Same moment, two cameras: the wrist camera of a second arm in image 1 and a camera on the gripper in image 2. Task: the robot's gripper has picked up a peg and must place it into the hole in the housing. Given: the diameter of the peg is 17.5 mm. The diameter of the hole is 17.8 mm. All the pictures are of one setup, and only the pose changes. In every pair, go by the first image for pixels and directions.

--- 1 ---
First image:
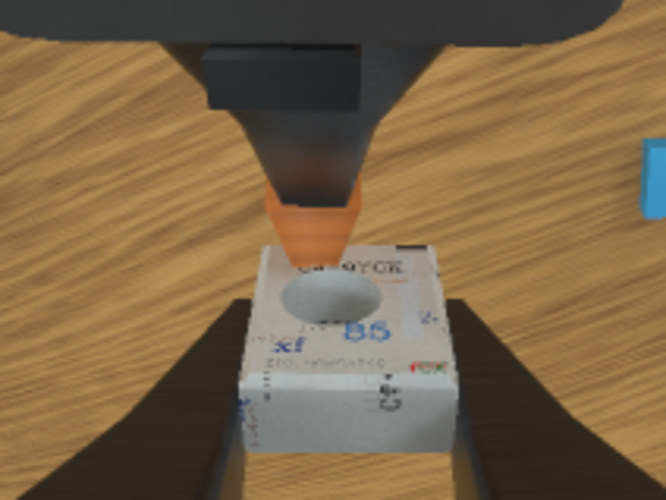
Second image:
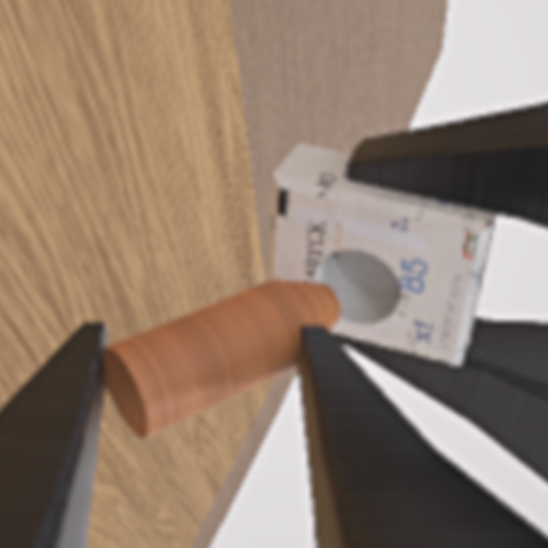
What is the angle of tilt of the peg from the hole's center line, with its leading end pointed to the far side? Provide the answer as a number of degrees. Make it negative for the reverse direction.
-31.8
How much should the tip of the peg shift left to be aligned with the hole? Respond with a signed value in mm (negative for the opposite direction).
-2.8
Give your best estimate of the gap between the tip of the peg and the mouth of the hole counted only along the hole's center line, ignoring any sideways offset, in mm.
3.2 mm

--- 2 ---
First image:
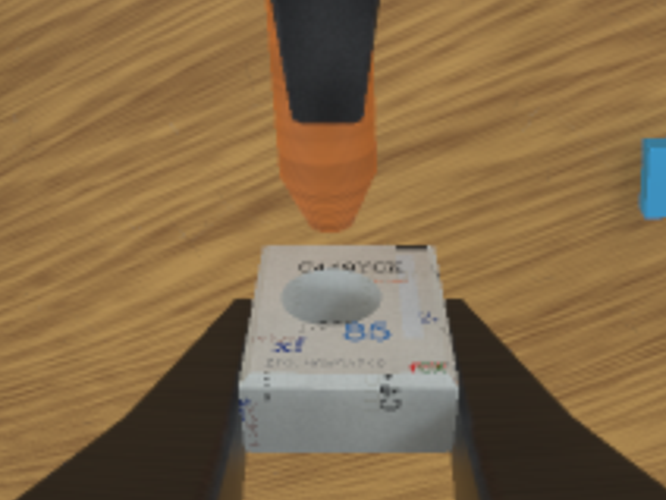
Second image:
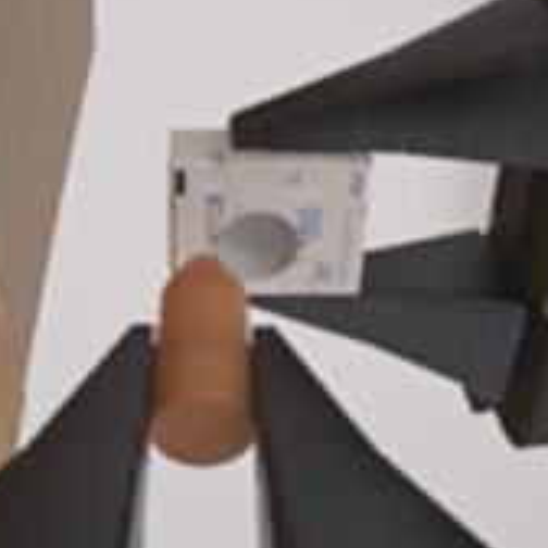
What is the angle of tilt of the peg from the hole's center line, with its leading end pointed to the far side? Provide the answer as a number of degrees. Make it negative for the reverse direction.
-0.1
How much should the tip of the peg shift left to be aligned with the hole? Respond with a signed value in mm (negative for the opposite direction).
0.2
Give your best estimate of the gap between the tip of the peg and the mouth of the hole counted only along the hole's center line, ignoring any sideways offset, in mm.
8.7 mm

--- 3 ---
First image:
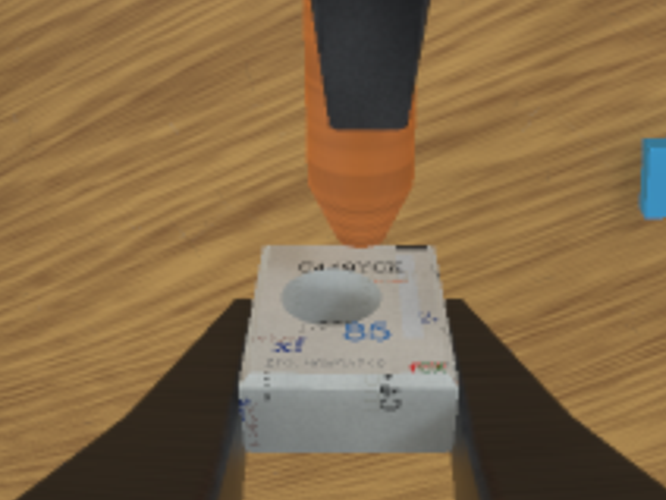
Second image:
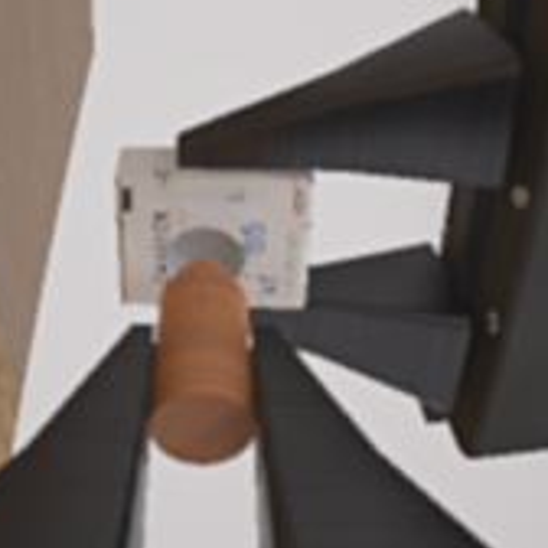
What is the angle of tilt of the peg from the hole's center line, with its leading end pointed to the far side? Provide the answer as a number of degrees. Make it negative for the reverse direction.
0.3
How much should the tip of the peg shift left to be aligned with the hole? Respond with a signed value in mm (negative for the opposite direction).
5.1
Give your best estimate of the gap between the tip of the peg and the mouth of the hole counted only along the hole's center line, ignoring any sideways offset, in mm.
12.3 mm
